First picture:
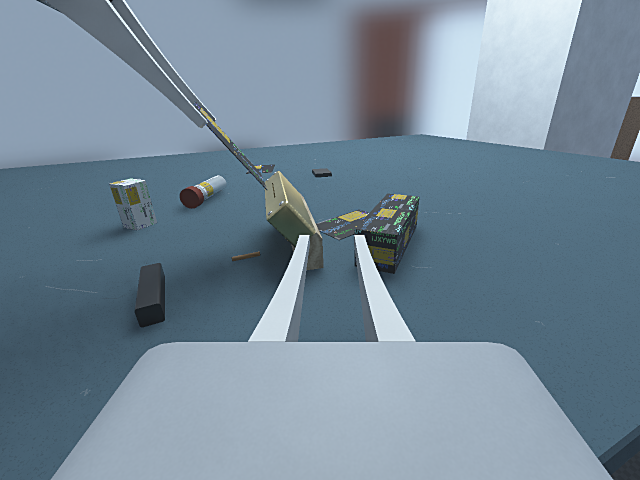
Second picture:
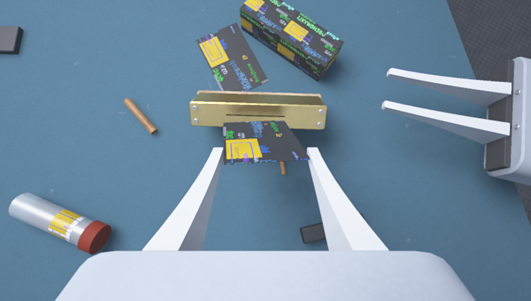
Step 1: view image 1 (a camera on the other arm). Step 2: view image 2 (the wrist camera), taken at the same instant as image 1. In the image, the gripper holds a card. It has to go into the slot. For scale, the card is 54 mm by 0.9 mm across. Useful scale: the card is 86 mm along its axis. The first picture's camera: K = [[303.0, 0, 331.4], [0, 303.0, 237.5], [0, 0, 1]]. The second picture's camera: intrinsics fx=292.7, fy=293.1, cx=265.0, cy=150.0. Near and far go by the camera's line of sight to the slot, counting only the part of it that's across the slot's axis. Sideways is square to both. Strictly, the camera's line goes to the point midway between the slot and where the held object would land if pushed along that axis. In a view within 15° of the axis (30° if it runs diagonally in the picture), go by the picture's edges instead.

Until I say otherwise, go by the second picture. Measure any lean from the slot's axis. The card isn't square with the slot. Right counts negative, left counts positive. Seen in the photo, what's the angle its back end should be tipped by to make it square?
7.4°

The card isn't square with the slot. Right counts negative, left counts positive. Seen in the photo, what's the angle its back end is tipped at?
-7.4°

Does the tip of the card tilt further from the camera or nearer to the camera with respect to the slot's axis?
further

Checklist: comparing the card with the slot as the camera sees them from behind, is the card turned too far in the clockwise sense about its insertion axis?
No

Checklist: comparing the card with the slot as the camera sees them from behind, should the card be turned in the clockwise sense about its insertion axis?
Yes

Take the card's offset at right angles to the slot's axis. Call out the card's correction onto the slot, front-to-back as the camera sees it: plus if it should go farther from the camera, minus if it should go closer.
-2 mm

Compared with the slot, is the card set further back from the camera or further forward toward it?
Further back
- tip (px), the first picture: (263, 181)
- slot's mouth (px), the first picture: (273, 189)
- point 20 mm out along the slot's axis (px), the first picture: (259, 174)
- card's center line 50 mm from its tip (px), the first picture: (225, 139)
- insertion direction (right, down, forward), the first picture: [0.61, 0.66, 0.44]
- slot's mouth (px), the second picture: (255, 115)
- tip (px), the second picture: (254, 121)
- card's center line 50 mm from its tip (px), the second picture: (260, 141)
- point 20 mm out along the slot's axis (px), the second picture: (254, 122)
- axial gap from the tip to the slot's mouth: 12 mm
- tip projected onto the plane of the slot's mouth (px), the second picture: (254, 117)
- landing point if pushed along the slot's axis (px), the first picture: (272, 190)

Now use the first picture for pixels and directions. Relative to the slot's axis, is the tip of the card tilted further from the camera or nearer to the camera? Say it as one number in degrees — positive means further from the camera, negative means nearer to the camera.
7.9
